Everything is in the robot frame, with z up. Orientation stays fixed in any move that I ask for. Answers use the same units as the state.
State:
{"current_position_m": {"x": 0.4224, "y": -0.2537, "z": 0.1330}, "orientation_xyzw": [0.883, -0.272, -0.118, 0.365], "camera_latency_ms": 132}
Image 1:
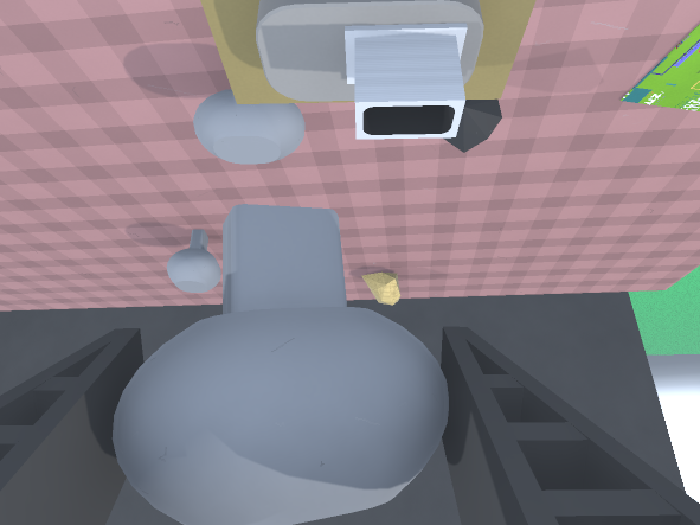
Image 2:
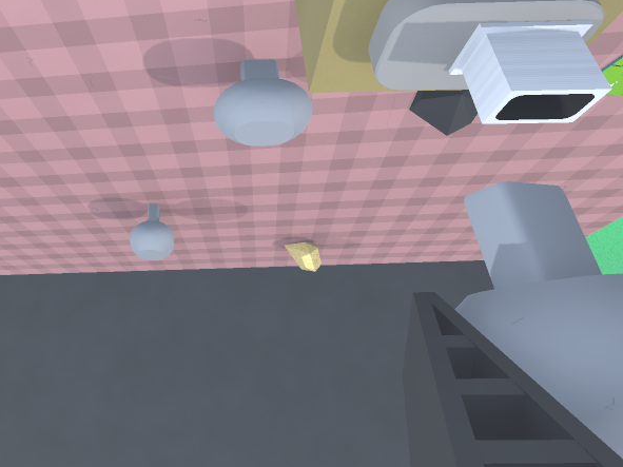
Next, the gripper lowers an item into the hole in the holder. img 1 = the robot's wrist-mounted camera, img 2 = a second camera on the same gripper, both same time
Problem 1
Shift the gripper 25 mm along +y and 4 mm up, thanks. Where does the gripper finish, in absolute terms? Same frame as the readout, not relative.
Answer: {"x": 0.4224, "y": -0.2287, "z": 0.1370}
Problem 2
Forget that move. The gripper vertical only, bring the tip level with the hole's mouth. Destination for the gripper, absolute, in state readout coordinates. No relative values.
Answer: {"x": 0.4224, "y": -0.2537, "z": 0.1067}
